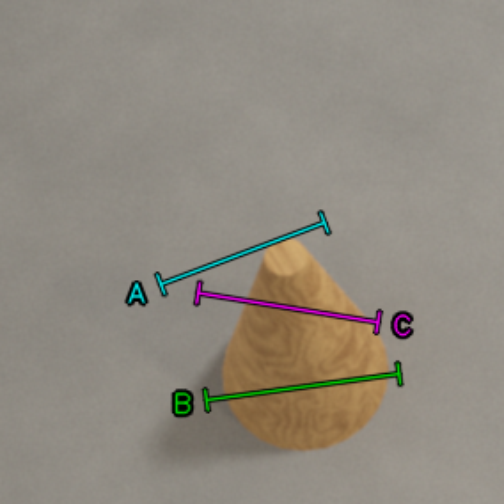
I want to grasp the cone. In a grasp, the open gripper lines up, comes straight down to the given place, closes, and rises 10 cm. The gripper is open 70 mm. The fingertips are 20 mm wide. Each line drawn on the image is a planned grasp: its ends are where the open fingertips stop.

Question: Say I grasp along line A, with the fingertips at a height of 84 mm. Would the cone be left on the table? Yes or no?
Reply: Yes
